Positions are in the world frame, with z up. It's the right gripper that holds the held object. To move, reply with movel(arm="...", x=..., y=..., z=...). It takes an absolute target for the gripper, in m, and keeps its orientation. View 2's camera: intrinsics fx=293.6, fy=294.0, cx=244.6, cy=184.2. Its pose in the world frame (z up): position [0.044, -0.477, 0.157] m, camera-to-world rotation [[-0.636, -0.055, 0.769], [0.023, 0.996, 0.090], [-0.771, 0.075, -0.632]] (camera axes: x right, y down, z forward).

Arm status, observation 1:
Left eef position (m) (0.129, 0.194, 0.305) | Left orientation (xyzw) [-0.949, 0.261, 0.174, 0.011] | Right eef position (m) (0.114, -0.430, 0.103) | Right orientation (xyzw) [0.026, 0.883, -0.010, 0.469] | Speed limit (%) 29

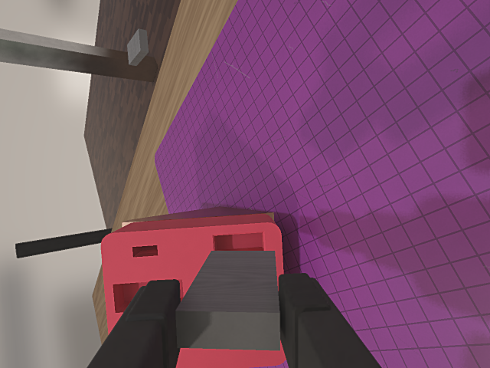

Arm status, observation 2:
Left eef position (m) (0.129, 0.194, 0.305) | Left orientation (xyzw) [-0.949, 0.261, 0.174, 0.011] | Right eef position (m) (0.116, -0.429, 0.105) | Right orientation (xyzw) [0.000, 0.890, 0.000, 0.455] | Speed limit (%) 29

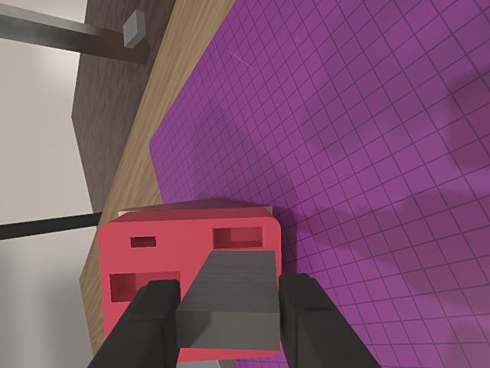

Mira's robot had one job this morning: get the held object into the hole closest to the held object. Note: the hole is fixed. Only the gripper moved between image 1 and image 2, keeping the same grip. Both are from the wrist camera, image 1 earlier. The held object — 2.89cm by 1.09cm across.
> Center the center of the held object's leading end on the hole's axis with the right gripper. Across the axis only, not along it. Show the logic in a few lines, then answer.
Now at (0.116, -0.429, 0.105)
Move by (0.000, 0.004, 0.000)
x: 0.116 + 0.000 = 0.116
y: -0.429 + 0.004 = -0.425
z: 0.105 + 0.000 = 0.105
=> movel(arm="right", x=0.116, y=-0.425, z=0.105)

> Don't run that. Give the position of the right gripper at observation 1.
(0.114, -0.430, 0.103)
